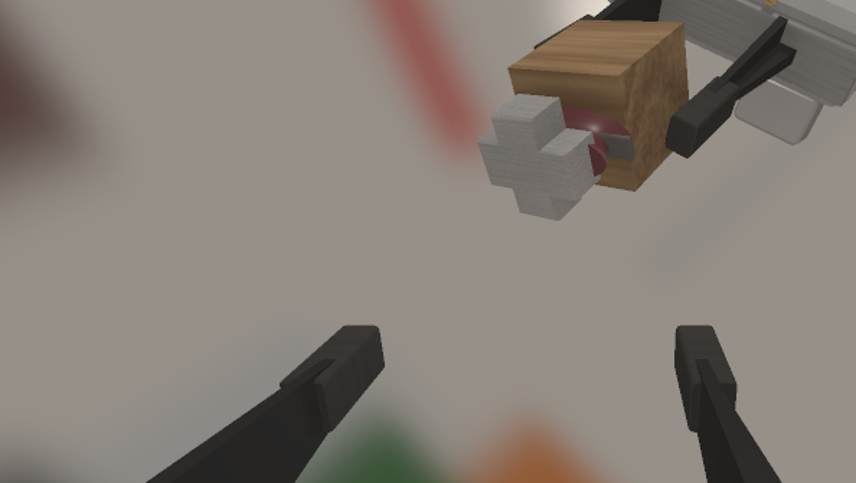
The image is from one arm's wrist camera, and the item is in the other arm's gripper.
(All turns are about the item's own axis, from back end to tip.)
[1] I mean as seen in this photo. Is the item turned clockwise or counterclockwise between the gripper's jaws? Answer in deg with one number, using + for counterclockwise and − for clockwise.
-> +20
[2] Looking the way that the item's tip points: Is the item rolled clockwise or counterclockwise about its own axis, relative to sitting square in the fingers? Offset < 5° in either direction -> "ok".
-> Clockwise
